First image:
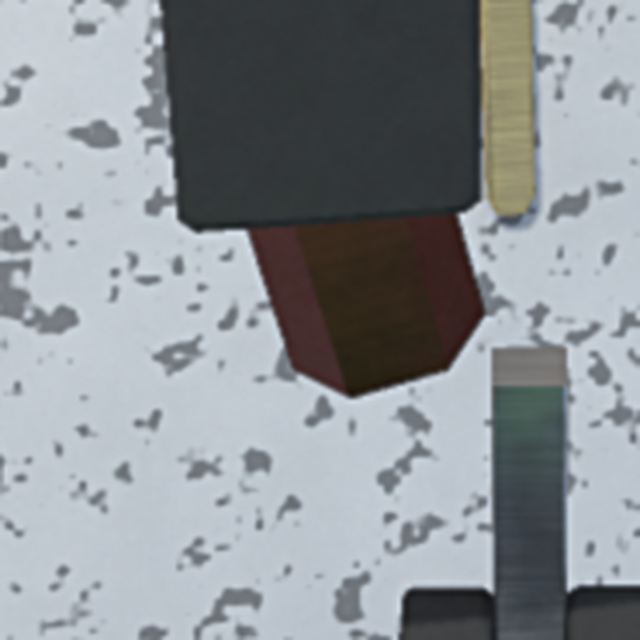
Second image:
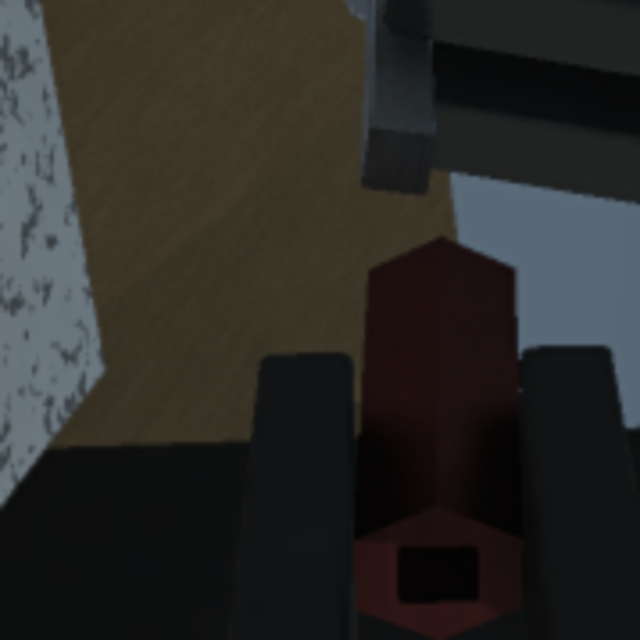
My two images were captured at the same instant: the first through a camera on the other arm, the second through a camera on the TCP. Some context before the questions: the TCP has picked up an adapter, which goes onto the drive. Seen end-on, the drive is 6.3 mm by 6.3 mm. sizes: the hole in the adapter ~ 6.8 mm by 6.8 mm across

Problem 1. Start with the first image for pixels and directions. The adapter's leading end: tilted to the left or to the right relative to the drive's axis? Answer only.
Right
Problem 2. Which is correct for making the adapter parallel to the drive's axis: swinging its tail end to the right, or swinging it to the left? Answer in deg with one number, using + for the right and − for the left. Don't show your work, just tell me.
13
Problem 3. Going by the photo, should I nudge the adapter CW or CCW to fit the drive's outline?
Nudge it 9° CW.
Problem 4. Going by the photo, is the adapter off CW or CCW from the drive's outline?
It's off 9° CCW.
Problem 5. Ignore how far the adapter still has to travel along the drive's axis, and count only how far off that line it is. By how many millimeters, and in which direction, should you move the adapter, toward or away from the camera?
5.4 mm away from the camera
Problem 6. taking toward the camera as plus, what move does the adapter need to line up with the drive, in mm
-5.4 mm
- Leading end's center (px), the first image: [390, 345]
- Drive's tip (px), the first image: [529, 365]
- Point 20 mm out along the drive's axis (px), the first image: [529, 145]
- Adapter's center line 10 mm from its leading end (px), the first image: [357, 236]
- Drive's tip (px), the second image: [398, 162]
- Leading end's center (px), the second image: [442, 299]
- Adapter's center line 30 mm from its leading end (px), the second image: [438, 544]
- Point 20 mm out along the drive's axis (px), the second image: [398, 262]
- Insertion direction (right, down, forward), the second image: [-0.07, -0.36, 0.93]
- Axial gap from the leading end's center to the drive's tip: 5.3 mm
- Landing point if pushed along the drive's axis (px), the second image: [441, 272]
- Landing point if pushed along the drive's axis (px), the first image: [392, 403]
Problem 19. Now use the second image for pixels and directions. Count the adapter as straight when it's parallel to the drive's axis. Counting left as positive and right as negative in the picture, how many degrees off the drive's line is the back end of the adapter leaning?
2°
